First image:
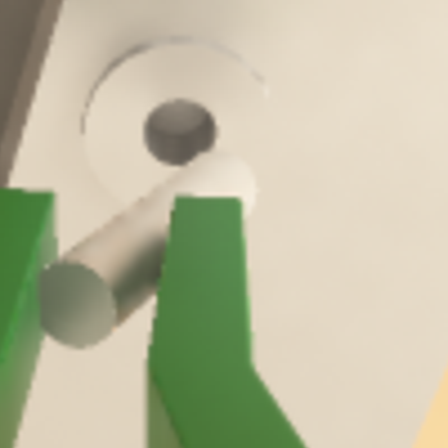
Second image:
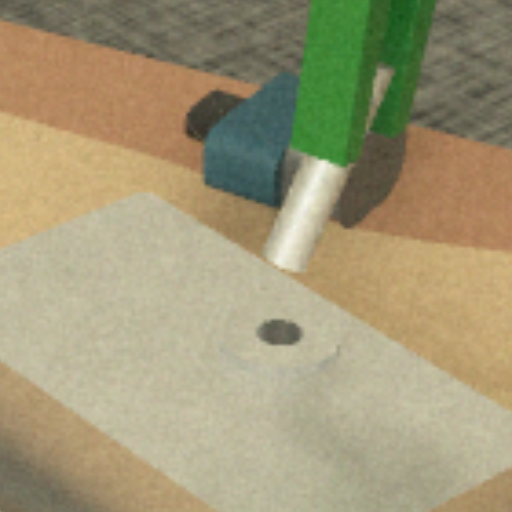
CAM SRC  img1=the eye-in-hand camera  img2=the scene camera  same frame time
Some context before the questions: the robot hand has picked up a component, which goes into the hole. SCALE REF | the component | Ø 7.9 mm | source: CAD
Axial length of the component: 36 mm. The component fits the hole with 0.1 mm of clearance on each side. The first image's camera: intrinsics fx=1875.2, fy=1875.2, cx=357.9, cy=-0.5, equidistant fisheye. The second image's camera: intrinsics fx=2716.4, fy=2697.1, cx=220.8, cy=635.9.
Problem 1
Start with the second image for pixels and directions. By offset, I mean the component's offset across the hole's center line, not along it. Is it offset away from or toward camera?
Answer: Toward
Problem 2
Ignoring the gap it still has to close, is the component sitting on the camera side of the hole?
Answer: Yes
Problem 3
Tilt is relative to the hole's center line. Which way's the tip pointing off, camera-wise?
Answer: Toward the camera.
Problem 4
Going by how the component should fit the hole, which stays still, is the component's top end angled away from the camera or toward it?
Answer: The top end is angled 18 degrees away from the camera.
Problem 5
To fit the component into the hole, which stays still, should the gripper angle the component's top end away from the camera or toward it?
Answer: Angle the top end 18 degrees toward the camera.
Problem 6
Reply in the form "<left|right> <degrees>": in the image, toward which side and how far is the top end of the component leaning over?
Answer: right 19
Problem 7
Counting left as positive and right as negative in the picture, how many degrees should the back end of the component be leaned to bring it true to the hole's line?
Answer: 19°
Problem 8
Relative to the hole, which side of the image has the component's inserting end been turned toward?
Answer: Left
